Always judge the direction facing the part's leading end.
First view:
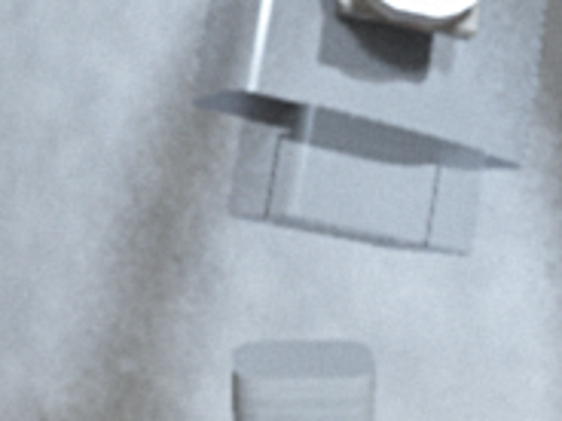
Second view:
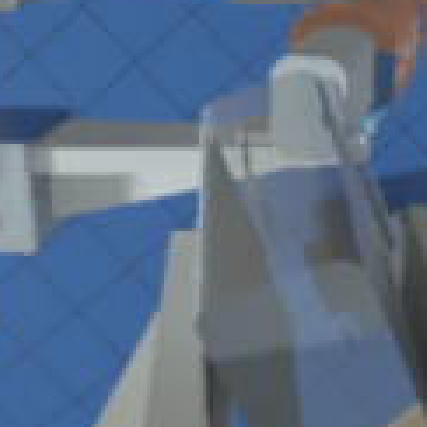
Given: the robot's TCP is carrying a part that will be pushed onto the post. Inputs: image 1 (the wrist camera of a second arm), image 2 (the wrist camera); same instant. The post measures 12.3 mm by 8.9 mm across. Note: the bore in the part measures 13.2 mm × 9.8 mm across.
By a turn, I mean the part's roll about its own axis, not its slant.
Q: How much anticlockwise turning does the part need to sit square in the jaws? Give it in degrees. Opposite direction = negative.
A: +20
